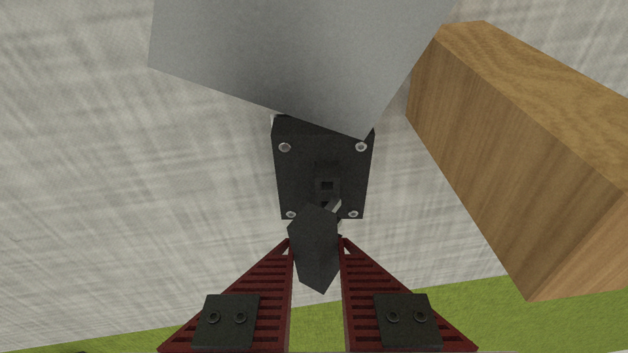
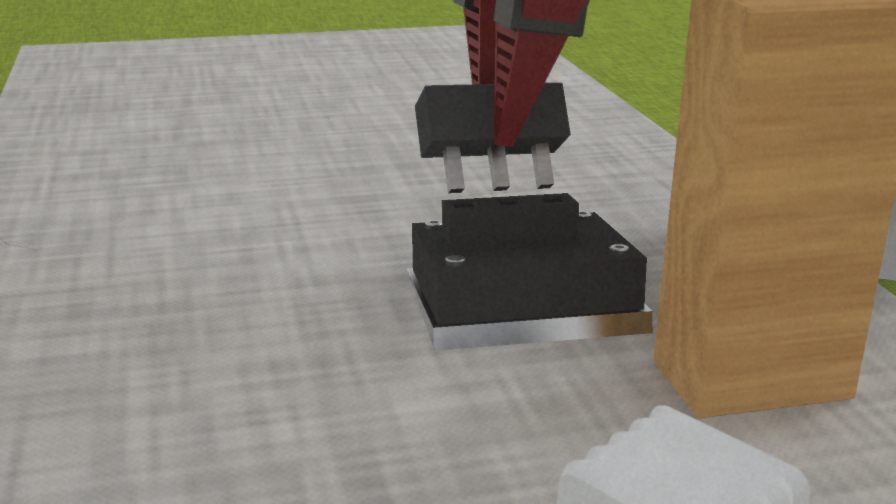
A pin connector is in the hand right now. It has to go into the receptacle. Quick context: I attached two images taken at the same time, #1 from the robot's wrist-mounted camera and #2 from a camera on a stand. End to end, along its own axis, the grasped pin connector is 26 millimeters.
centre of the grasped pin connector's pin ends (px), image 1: [338, 219]
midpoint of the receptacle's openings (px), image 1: [326, 206]
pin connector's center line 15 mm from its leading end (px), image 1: [321, 243]
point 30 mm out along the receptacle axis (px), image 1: [329, 264]
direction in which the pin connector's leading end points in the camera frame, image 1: [0.54, -0.59, 0.61]
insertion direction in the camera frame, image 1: [0.00, -0.67, 0.74]
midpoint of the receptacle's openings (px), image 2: [509, 201]
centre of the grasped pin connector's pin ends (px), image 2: [501, 188]
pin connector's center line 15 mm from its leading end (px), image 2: [493, 133]
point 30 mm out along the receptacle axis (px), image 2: [510, 87]
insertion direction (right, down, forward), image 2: [0.01, 0.95, 0.31]
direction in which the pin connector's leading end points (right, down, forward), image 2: [0.12, 0.96, -0.24]
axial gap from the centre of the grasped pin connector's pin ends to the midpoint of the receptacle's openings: 5.0 mm
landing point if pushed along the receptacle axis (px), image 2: [501, 207]
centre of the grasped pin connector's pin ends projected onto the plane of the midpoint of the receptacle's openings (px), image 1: [337, 211]
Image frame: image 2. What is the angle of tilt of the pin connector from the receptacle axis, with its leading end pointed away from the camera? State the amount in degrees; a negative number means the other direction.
-31
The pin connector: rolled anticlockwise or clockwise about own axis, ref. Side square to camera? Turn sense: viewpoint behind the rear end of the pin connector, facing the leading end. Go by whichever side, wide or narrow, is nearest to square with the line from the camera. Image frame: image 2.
anticlockwise
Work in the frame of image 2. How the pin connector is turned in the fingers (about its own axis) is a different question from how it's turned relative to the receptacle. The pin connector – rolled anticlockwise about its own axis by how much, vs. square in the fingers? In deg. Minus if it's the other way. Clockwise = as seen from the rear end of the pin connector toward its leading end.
+6
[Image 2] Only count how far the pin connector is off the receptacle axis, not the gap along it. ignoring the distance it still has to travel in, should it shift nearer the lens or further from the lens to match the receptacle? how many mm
further from the lens, 5.7 mm
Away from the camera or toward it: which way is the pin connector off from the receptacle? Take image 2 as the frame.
toward
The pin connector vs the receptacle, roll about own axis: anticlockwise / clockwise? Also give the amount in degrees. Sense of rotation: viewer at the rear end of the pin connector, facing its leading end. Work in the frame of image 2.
5° anticlockwise
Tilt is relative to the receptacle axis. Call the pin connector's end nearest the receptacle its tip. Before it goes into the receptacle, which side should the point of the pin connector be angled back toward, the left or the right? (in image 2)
It should be angled back toward the left.
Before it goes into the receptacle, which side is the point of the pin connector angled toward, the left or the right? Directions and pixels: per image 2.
It's angled toward the right.
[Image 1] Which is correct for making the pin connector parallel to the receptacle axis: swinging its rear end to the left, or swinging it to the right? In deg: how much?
32° right
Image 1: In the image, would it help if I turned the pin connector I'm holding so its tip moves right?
No
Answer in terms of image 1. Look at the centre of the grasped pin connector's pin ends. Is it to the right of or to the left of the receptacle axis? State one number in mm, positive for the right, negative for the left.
+4.8
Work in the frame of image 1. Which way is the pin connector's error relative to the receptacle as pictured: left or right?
Right
